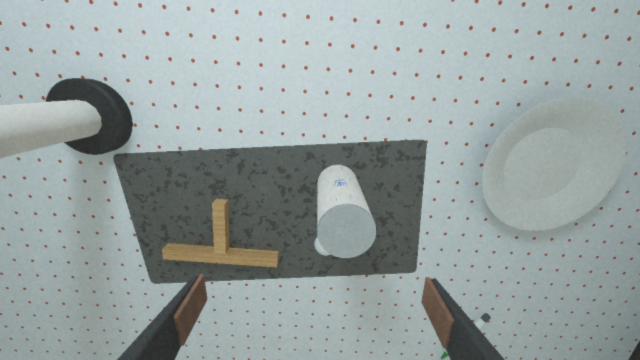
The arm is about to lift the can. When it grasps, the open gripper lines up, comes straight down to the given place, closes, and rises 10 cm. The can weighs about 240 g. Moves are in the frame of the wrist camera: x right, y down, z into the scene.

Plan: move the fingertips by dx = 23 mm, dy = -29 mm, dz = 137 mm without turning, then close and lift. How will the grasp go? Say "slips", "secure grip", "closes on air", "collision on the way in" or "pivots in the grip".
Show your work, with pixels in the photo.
Open fingertips: [291, 198] and [392, 200]
Their height above the table: 113 mm
Way in: clear.
The fingers overlap it by 21 mm from their tips.
They meet a corner or a slope.
That's too steep for friction to hold.
Answer: slips
